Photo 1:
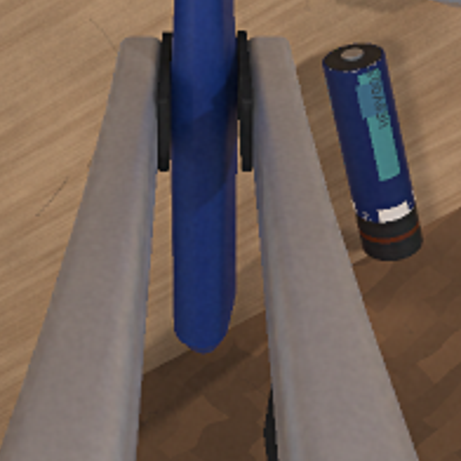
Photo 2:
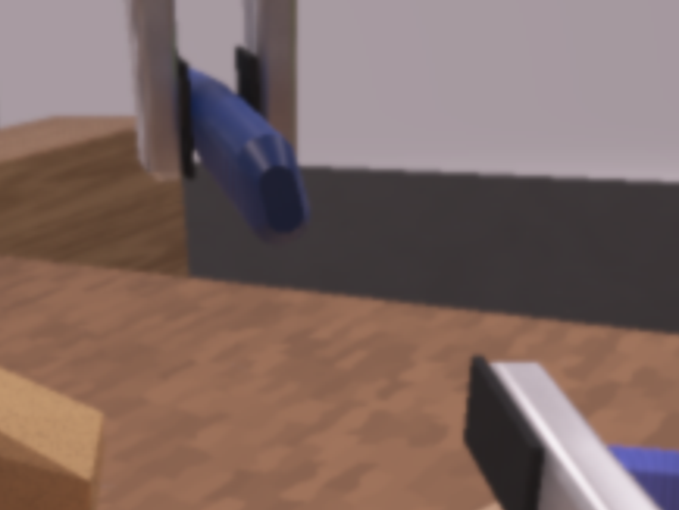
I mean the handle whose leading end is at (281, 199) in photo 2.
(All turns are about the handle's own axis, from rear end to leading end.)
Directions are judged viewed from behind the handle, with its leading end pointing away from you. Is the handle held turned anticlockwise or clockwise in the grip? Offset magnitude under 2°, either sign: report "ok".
clockwise
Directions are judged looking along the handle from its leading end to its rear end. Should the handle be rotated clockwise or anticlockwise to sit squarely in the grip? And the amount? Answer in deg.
12° clockwise
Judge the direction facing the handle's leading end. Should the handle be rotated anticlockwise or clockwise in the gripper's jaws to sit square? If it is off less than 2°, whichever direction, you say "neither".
clockwise
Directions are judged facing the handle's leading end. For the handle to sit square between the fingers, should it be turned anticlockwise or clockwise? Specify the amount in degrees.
12° clockwise
